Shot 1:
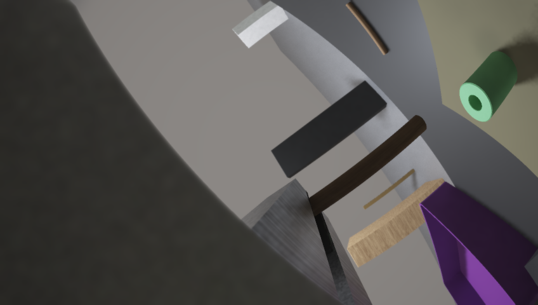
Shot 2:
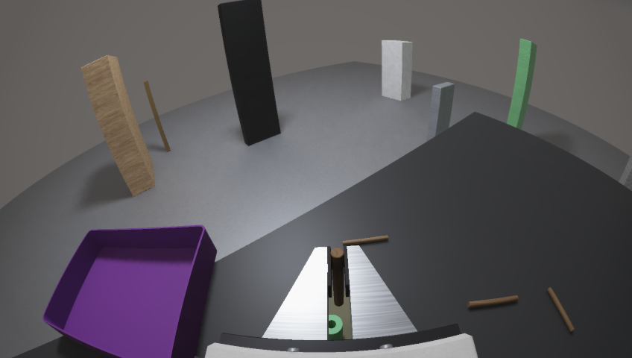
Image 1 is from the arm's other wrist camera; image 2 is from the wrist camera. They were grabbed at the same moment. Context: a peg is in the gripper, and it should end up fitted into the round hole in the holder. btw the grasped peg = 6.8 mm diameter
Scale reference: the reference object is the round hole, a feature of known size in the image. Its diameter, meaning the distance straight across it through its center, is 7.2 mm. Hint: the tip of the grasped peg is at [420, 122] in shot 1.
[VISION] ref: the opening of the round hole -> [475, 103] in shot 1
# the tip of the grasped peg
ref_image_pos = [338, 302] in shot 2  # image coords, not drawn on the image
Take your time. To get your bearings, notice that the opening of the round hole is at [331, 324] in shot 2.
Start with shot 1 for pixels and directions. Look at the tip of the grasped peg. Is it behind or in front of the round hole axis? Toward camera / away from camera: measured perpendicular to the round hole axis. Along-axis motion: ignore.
Behind
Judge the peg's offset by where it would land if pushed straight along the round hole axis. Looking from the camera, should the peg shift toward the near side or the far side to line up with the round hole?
Near side
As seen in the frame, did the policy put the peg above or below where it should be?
Above
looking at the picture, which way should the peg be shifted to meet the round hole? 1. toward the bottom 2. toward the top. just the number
1
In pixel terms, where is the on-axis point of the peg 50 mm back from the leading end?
[315, 204]
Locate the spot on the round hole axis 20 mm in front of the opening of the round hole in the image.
[448, 131]
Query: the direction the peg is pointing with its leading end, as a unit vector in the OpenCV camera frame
[0.78, -0.59, -0.19]
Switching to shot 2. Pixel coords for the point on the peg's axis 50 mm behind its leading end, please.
[337, 266]
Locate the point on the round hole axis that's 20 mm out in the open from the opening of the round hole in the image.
[330, 315]
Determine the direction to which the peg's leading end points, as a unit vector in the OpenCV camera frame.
[0.09, 0.79, 0.60]
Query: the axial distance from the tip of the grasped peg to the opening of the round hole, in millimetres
25.9 mm
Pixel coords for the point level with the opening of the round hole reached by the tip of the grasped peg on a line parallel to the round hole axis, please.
[339, 315]
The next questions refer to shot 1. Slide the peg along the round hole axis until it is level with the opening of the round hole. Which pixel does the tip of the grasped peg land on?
[458, 87]
